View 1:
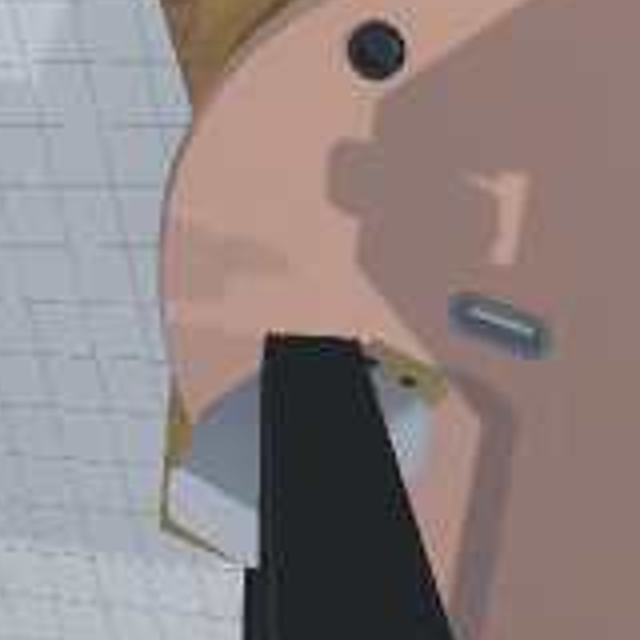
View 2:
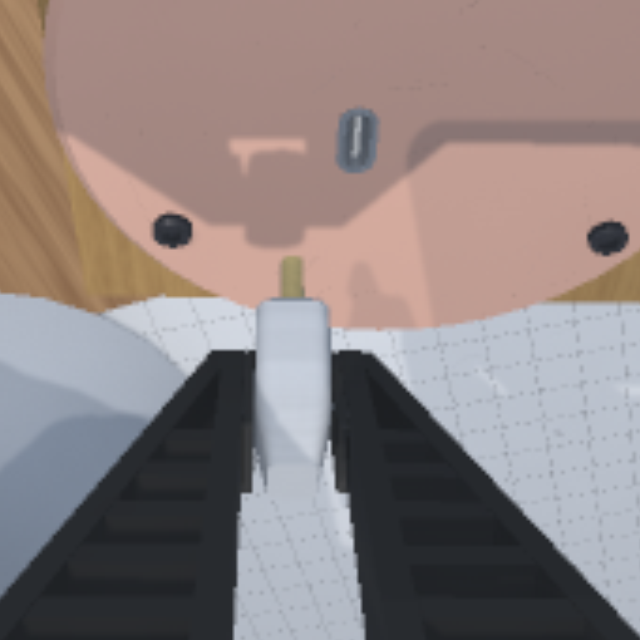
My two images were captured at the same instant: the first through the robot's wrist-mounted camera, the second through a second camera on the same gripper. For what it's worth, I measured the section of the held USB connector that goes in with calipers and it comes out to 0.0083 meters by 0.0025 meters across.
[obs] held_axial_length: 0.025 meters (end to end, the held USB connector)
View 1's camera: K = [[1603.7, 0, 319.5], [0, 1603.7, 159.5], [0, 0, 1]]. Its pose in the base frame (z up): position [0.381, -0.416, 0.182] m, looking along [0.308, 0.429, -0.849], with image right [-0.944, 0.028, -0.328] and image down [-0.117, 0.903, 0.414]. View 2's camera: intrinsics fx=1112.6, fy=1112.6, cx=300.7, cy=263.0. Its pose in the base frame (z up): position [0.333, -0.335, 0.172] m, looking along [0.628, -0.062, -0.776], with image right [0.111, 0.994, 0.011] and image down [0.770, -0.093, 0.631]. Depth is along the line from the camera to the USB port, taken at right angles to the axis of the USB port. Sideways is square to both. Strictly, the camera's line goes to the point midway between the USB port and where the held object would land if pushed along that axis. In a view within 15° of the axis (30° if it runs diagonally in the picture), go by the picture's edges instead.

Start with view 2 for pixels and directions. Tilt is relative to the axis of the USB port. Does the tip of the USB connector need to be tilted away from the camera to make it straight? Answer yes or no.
yes
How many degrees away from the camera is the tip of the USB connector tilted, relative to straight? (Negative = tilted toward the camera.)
-9°
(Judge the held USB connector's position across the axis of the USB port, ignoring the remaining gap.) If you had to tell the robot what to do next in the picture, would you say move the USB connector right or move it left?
I'd say move it right.
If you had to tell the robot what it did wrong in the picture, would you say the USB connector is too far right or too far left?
I'd say it's too far left.
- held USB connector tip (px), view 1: [409, 366]
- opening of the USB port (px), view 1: [499, 325]
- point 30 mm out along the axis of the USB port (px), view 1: [364, 495]
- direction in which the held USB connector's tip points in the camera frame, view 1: [0.59, -0.33, 0.74]
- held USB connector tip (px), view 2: [291, 274]
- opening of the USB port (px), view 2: [357, 141]
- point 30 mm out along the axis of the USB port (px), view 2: [368, 322]
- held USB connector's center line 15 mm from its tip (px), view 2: [292, 392]
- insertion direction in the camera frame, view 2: [-0.01, -0.73, 0.68]
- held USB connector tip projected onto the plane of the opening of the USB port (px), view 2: [291, 142]
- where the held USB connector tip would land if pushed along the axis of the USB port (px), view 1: [509, 249]
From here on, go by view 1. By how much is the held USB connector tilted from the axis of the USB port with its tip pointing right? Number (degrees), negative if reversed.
8
